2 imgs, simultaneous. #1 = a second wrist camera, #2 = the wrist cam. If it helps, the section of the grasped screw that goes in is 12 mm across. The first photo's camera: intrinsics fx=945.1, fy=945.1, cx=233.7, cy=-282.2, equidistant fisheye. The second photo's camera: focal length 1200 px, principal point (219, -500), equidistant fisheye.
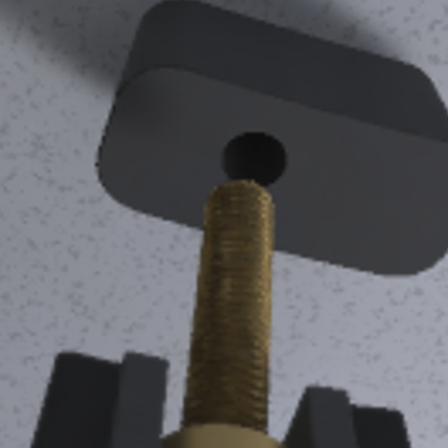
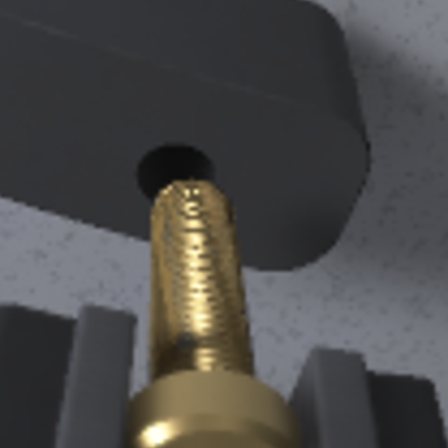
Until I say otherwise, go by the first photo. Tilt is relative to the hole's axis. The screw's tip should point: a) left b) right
a

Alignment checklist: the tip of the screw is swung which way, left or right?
right

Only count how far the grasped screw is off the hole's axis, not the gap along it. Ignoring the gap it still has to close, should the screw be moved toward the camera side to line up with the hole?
Yes

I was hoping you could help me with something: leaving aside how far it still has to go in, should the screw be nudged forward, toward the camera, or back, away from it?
forward

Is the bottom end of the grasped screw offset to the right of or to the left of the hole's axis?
Left

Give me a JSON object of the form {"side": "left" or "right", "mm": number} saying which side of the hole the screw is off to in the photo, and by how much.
{"side": "left", "mm": 2.9}

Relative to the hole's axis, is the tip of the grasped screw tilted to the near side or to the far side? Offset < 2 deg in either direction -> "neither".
Near side

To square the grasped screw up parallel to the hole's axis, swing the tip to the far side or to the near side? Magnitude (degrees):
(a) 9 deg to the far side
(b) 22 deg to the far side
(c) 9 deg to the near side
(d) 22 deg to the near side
a
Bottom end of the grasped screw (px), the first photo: (239, 204)
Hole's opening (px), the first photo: (254, 160)
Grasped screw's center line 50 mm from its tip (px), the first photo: (225, 417)
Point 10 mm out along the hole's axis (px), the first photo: (255, 184)
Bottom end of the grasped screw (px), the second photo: (192, 213)
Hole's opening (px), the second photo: (176, 176)
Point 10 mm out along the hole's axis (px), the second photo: (174, 210)
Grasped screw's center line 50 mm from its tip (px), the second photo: (203, 396)
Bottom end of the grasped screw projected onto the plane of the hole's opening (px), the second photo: (194, 166)
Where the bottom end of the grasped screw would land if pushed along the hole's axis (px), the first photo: (239, 169)
